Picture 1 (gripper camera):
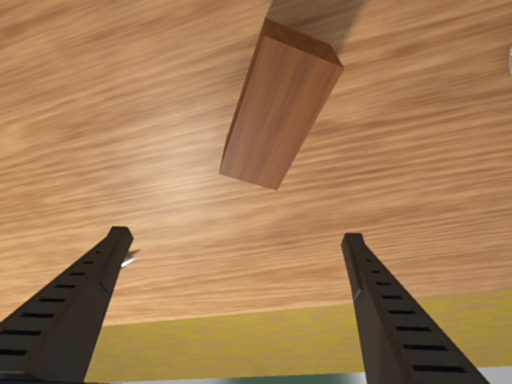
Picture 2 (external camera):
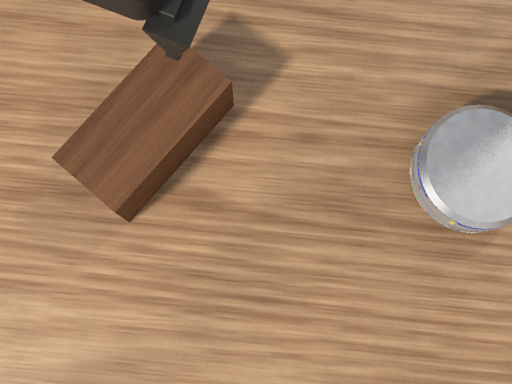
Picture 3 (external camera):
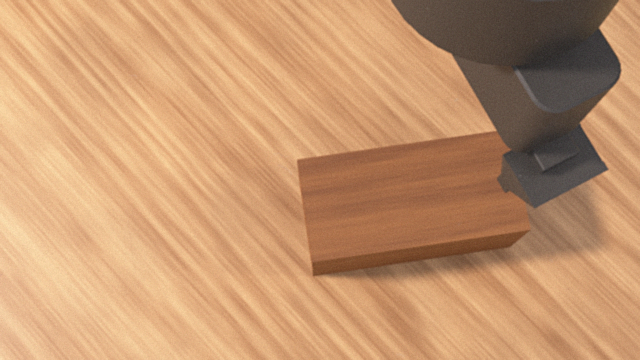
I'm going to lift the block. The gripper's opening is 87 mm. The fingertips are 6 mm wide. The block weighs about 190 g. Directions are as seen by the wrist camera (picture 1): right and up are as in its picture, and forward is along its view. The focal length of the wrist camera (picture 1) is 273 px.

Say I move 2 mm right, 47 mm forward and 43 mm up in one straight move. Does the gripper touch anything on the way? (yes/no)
no
